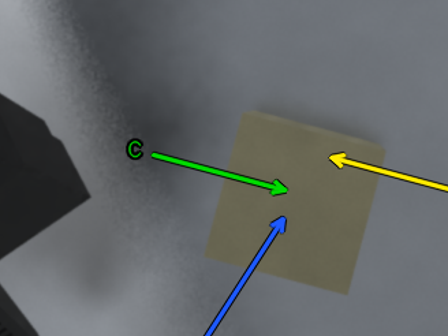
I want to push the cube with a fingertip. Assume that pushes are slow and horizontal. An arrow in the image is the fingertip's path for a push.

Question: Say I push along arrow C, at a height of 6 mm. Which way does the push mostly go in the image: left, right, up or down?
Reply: right

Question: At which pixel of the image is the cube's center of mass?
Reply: (297, 196)

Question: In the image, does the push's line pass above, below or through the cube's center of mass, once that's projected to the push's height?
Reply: Through it

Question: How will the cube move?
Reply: It slides along with almost no turn.
